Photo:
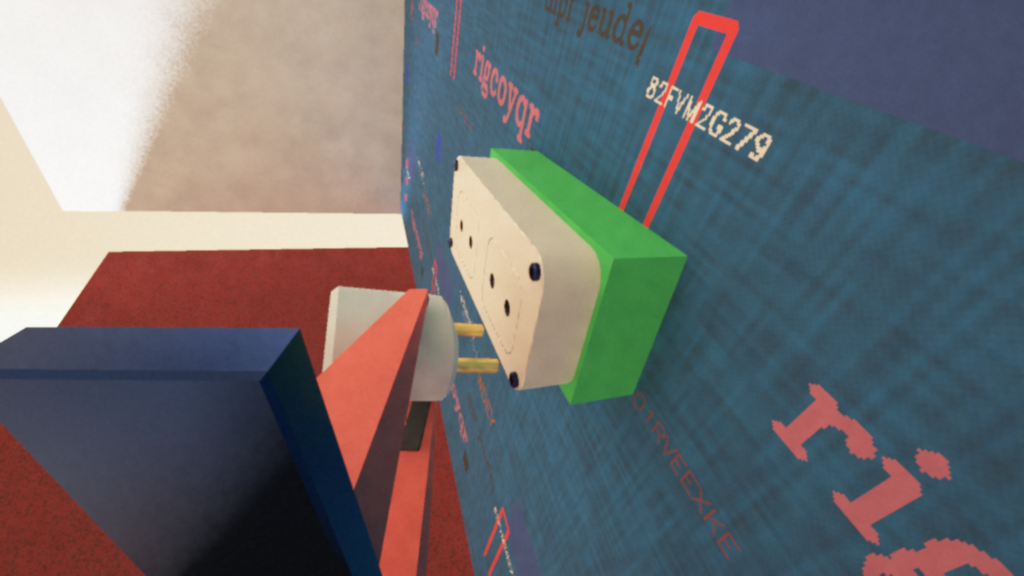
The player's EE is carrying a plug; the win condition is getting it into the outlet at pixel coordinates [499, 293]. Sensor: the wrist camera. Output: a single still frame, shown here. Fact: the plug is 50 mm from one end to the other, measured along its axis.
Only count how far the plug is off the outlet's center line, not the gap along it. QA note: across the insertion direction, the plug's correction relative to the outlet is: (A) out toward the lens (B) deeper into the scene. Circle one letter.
B
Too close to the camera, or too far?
Too close.
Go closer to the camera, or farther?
Farther.
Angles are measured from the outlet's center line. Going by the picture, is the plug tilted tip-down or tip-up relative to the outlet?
tip-down
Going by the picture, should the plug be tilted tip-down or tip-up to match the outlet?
tip-up
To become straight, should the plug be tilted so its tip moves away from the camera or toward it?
It should be tilted so its tip moves toward the camera.
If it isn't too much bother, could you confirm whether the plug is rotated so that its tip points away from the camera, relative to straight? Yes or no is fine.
Yes
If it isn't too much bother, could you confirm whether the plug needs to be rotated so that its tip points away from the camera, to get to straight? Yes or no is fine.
No
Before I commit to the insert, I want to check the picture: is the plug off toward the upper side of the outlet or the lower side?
It's off toward the lower side in the picture.
